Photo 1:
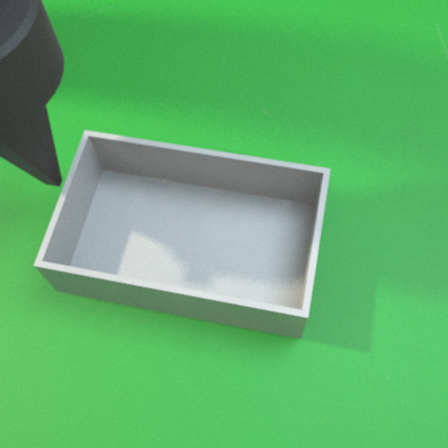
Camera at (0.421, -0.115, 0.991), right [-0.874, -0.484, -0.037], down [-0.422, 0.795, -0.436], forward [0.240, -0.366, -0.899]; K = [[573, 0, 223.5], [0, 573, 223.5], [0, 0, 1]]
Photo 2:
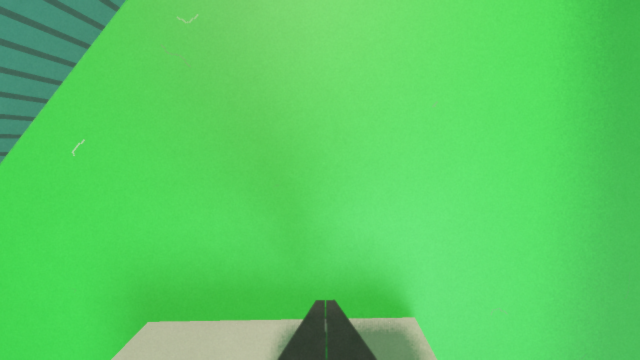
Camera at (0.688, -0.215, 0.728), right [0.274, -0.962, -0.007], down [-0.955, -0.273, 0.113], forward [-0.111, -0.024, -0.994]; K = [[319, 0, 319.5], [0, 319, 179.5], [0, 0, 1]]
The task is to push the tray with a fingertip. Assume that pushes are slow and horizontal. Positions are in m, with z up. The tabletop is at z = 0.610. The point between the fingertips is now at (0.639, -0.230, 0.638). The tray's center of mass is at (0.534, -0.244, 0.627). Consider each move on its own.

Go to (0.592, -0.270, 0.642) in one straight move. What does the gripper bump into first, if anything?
The tray

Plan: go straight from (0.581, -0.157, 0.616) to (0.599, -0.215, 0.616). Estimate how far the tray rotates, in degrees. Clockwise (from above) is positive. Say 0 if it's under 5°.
24

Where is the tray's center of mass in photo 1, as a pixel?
(190, 236)

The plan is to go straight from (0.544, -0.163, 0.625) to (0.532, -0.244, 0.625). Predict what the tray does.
It slides along with almost no turn.

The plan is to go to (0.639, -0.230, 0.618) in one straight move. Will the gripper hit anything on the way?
No.

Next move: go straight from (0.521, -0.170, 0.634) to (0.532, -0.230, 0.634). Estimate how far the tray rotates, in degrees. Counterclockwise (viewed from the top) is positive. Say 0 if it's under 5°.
0
